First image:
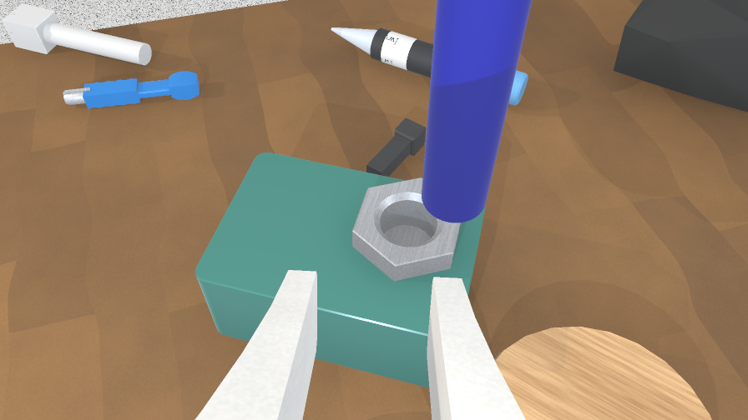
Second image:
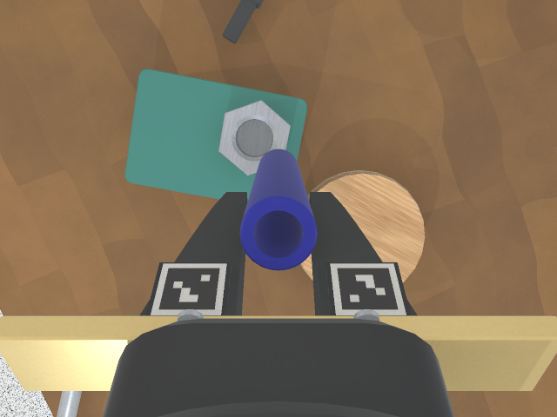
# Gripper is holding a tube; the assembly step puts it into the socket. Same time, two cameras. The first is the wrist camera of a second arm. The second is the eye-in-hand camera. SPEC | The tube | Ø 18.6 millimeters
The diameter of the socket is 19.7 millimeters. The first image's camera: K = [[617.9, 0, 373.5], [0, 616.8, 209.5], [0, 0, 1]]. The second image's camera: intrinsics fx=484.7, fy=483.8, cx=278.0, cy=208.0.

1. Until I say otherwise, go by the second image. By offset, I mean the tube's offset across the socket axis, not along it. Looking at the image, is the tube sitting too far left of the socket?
No

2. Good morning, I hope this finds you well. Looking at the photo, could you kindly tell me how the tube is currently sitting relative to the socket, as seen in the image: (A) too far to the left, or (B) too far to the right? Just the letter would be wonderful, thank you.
B

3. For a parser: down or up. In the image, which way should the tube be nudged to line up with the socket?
up

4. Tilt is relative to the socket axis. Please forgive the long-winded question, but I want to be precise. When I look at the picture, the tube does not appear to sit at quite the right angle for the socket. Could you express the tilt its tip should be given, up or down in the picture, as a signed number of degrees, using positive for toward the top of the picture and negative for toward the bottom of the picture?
-4°

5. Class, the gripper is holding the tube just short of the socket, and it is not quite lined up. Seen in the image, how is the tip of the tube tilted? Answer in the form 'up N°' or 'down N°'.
up 4°

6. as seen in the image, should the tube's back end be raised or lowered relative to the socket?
it should be raised.
